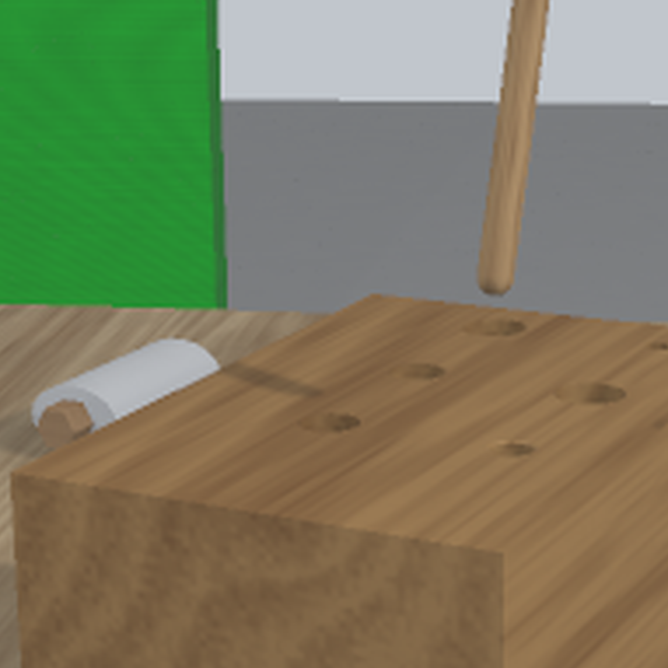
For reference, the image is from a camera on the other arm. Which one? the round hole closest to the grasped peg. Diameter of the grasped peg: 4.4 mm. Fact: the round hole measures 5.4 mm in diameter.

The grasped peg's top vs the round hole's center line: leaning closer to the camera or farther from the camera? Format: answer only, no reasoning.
farther
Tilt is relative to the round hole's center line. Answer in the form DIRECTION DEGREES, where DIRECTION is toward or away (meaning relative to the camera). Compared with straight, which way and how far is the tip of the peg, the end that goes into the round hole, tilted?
toward 19
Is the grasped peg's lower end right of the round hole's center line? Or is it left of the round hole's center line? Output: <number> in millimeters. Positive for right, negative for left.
-2
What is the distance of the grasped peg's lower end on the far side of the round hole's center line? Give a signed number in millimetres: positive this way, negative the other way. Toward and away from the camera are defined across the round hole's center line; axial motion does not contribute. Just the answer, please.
6
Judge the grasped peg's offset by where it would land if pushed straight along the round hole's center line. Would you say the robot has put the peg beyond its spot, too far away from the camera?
Yes
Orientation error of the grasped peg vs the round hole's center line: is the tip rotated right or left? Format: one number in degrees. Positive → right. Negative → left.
-8
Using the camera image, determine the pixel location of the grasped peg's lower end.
x=492, y=295
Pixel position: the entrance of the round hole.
x=511, y=448
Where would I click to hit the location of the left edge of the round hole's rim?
x=488, y=448
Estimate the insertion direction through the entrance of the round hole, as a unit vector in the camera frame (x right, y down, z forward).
[0.02, 0.97, 0.24]
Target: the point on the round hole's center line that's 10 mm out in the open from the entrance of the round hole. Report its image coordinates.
x=510, y=365
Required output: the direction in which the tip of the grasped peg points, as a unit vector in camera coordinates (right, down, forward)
[-0.13, 0.99, -0.08]
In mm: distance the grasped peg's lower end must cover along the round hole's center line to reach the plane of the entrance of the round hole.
17 mm
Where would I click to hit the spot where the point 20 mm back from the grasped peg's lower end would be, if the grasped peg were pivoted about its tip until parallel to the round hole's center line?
x=492, y=126
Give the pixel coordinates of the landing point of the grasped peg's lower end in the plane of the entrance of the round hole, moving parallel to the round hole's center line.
x=493, y=432
